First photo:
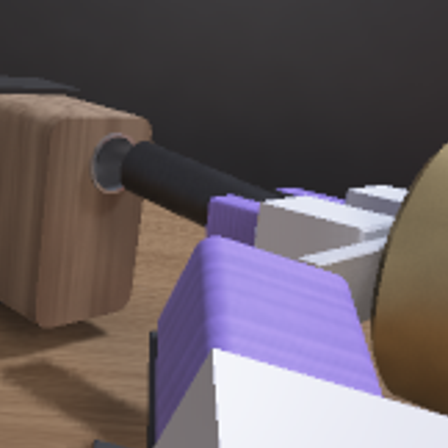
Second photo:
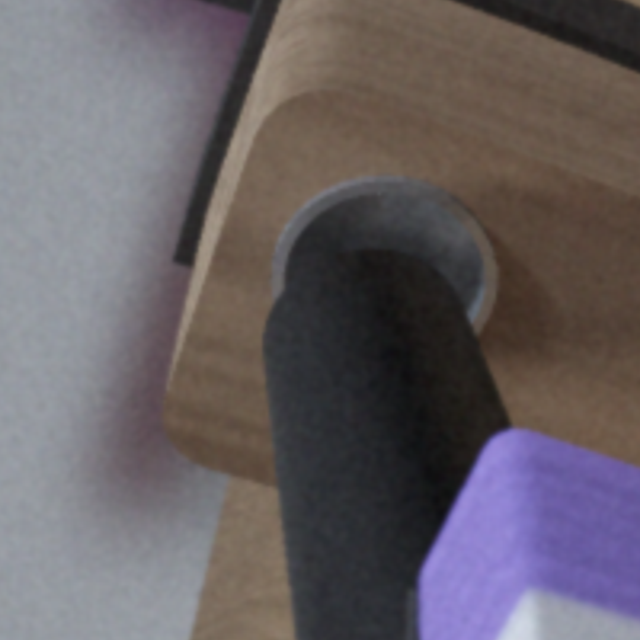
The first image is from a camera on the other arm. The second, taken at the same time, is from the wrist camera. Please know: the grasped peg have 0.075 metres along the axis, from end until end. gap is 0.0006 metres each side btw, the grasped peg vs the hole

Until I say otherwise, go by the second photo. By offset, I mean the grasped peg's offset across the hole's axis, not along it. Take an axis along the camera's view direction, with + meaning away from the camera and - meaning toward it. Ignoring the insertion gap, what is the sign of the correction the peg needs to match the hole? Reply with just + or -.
+

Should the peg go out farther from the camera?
Yes

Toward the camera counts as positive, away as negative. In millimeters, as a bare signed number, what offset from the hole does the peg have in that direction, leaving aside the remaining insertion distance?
1

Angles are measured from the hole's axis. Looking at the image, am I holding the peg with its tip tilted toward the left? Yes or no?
Yes

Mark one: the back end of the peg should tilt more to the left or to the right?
left

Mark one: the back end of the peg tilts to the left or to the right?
right

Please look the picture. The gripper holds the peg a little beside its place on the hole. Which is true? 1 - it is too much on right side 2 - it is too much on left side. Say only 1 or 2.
2

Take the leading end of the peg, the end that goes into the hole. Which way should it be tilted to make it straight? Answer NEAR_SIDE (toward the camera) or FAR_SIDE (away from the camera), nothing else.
NEAR_SIDE

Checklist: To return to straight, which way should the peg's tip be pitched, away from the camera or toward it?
The tip should be pitched 2.2° toward the camera.
